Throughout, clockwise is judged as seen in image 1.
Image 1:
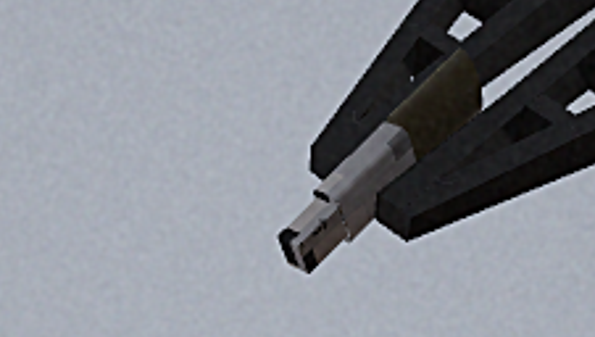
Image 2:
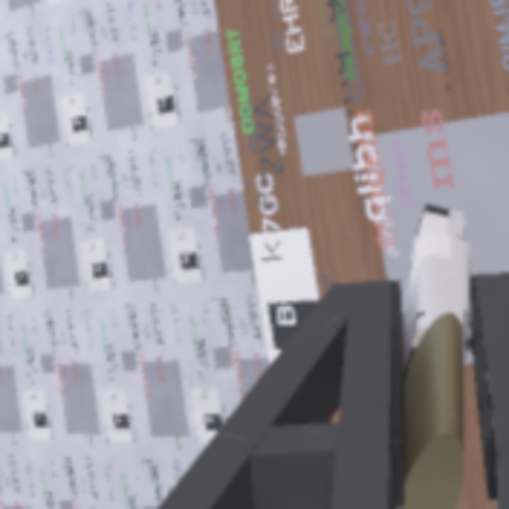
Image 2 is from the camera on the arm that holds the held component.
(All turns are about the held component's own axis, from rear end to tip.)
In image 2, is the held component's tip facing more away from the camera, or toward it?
Away
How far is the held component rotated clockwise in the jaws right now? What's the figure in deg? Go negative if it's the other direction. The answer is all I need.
-17
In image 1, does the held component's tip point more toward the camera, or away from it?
Toward
